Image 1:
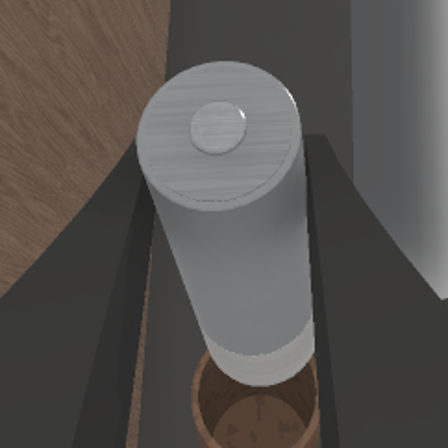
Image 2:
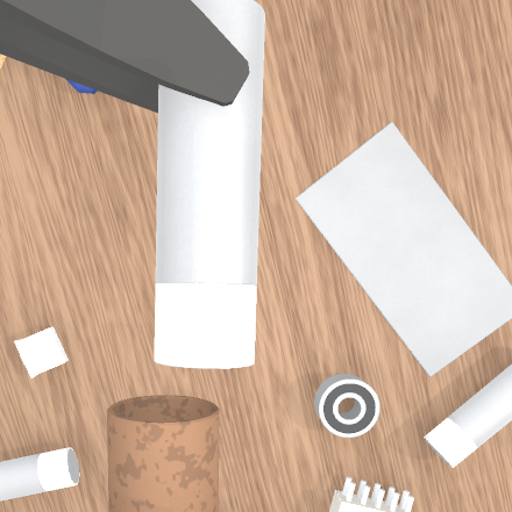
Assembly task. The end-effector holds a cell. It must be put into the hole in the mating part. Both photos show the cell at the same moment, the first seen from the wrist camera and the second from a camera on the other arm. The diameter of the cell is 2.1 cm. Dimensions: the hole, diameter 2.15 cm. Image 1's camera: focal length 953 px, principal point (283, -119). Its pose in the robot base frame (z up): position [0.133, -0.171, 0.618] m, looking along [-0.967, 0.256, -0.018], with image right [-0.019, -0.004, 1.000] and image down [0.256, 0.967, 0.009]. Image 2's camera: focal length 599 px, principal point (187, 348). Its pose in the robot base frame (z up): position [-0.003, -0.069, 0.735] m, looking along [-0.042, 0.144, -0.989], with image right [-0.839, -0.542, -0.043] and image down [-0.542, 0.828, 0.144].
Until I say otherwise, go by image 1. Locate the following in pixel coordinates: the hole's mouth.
(257, 391)
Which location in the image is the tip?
(262, 323)
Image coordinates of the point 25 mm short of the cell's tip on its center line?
(250, 269)
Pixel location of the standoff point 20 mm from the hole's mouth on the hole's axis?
(255, 358)
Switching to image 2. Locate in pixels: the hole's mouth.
(163, 407)
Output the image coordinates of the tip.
(204, 363)
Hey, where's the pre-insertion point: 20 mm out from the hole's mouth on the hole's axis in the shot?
(162, 315)
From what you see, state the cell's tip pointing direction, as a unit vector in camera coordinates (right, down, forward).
[-0.02, 1.00, 0.09]
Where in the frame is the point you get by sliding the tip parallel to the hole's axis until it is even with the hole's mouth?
(203, 409)
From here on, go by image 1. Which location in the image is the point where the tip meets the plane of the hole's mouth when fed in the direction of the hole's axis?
(263, 341)
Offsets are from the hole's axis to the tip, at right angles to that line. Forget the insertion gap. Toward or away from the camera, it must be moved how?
Toward the camera
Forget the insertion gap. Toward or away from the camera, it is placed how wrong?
Too far away from the camera
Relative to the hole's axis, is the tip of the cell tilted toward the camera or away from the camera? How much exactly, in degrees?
Toward, 1 degree
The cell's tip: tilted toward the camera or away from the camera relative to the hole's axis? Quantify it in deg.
Toward, 1 degree
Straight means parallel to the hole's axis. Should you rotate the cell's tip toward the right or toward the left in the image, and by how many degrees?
Toward the left, 4°
